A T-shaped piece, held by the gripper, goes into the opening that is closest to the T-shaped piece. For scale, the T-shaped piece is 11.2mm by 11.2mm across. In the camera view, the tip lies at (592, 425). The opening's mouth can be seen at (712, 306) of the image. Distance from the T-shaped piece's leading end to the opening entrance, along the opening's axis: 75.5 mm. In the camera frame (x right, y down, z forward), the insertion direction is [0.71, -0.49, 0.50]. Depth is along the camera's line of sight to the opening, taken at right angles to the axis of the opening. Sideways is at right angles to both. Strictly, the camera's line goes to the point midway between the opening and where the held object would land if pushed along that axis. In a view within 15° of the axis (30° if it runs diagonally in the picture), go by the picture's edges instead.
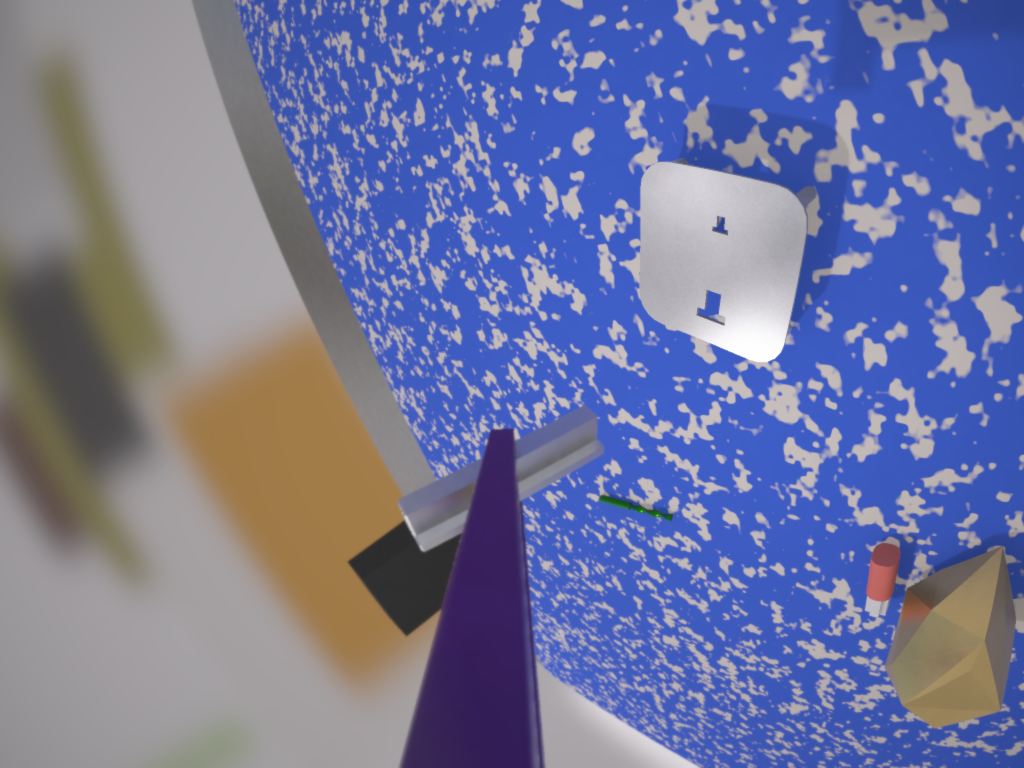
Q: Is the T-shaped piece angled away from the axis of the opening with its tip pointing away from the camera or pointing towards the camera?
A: towards
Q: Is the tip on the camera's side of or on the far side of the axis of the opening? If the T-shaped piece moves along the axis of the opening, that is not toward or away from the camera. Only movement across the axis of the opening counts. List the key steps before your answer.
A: Tip at (592, 425), opening at (712, 306)
Gap along the axis ≈ 75.5 mm
Pushed straight in, it lands at (720, 309)
Its miss has a component of 4.5 px towards the camera
Scale that way ≈ 2.2 px/mm
Offset = 4.5 / 2.2 = 2.0 mm
So: camera's side
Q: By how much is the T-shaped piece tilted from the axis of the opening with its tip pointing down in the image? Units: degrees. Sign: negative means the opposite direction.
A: +11
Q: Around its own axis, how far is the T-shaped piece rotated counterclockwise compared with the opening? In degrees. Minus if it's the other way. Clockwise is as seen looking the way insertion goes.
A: -1
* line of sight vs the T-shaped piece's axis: 64 degrees
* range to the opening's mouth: 18.1 cm
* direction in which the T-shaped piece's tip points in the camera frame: [0.85, -0.40, 0.33]
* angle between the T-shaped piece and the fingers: 58 degrees
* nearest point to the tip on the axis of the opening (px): (581, 419)
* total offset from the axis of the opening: 3.6 mm
